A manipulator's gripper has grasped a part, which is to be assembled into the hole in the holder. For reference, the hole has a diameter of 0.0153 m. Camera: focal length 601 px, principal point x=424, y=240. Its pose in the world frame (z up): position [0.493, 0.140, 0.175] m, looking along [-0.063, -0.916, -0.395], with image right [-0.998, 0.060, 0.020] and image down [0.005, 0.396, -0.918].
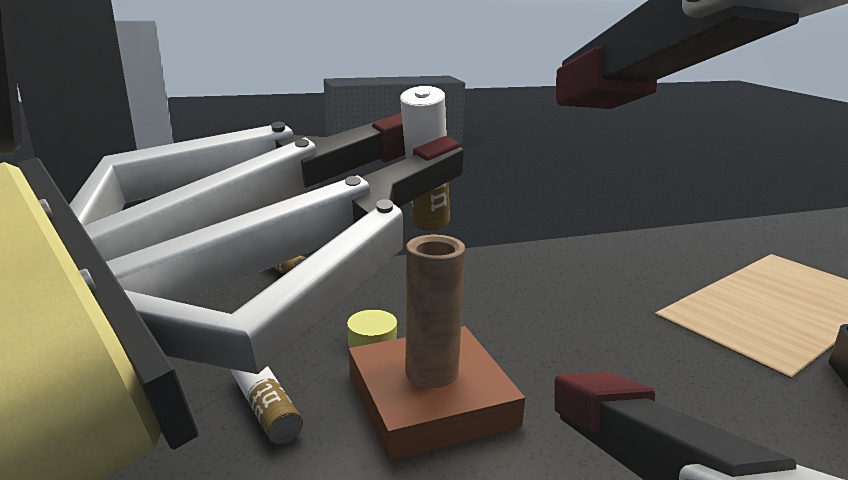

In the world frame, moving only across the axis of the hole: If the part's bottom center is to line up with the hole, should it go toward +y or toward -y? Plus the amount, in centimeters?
-y, 0.54 cm
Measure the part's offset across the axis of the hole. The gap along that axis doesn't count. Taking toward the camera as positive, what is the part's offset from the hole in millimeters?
5.6 mm
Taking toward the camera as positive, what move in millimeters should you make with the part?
-5.6 mm
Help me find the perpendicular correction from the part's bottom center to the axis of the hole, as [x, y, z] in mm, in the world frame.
[-2.6, -5.4, 0.0]
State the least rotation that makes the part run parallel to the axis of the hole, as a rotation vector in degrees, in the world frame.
[15, -6, 0]
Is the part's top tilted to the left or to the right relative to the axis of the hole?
Left
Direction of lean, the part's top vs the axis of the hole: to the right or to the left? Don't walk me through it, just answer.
Left
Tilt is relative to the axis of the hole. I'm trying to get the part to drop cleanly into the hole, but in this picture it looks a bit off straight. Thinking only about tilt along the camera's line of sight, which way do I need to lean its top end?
Away from the camera
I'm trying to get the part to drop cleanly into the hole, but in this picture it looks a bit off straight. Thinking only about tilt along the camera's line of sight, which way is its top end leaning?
Toward the camera
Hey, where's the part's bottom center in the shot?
x=430, y=219
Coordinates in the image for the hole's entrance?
x=435, y=245
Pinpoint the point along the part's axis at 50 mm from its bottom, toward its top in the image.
x=422, y=95
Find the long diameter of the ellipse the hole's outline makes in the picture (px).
39 px
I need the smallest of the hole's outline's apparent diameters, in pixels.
16 px
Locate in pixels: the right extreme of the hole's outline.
x=455, y=246
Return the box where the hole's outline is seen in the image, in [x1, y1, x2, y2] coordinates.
[416, 238, 455, 253]
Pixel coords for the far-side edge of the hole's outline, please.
x=435, y=238
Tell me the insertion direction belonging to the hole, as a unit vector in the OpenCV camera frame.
[-0.02, 0.92, 0.40]
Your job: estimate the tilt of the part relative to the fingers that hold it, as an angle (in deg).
86°
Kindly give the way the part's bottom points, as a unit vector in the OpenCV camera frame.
[0.06, 0.78, 0.63]
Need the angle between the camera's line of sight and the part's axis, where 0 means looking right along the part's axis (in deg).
53°
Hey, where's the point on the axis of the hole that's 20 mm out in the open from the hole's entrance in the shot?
x=437, y=197
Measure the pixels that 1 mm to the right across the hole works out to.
2.6
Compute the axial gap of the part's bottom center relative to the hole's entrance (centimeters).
1.29 cm
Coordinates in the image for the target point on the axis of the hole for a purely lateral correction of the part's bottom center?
x=436, y=214
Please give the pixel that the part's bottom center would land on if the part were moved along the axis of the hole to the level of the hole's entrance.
x=430, y=251
